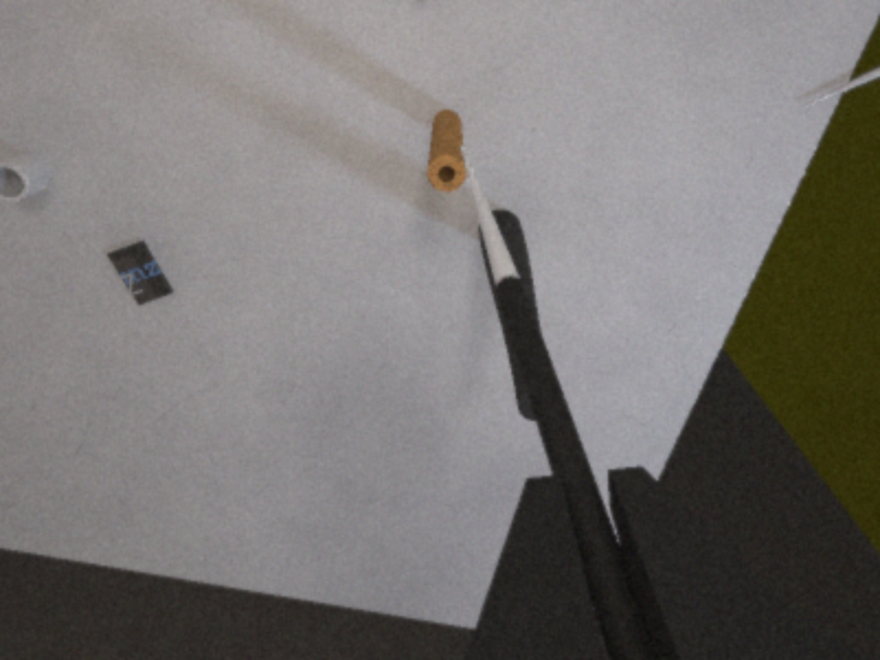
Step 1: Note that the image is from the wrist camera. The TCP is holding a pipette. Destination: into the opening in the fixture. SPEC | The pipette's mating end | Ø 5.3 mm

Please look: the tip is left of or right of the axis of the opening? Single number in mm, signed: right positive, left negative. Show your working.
Tip at (462, 146), opening at (446, 174)
Gap along the axis ≈ 19.9 mm
Pushed straight in, it lands at (460, 129)
Its miss has a component of 15.3 px right
Scale that way ≈ 2.99 px/mm
Offset = 15.3 / 2.99 = 5.1 mm
Answer: 5.1
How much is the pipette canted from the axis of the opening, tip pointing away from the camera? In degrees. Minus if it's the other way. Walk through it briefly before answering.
If it were straight, the pipette would be seen about 17° from end-on
It's seen about 34° from end-on
Its rear end leans 34 - 17 = 17° farther from the camera, so its tip points closer to the camera
Answer: -17
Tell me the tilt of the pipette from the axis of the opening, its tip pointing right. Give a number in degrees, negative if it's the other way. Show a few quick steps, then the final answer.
Tip at (462, 146)
50 mm back along its center line: (503, 268)
If it were straight, that would be at (467, 216)
The difference has a component of 35.1 px right
At about 4.73 px/mm, that's 35.1 / 4.73 = 7.4 mm
Its rear end leans asin(7.4 / 50) = 9° that way, so its tip points left
Answer: -9
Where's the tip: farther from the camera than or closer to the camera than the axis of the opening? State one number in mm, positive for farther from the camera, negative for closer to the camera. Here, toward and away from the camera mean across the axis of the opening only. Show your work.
Tip at (462, 146), opening at (446, 174)
Gap along the axis ≈ 19.9 mm
Pushed straight in, it lands at (460, 129)
Its miss has a component of 43.9 px closer to the camera
Scale that way ≈ 2.86 px/mm
Offset = 43.9 / 2.86 = 15.3 mm
Answer: -15.3
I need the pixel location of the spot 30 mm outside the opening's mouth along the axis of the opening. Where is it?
(446, 209)
